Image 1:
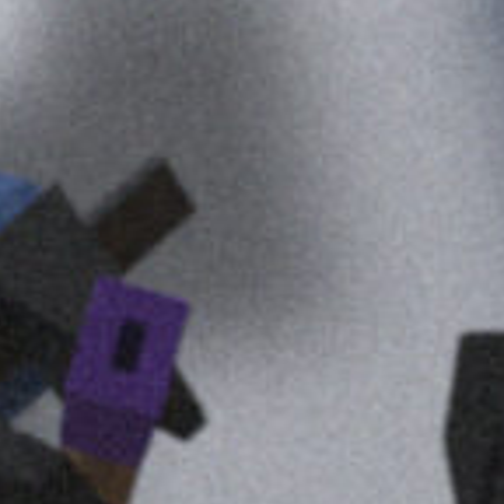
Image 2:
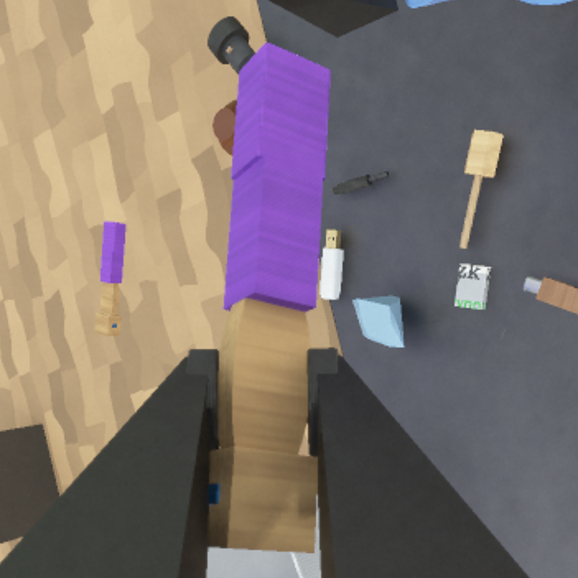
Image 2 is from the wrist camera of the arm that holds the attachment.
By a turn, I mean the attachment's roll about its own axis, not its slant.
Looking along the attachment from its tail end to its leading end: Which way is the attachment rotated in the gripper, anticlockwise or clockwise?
Clockwise
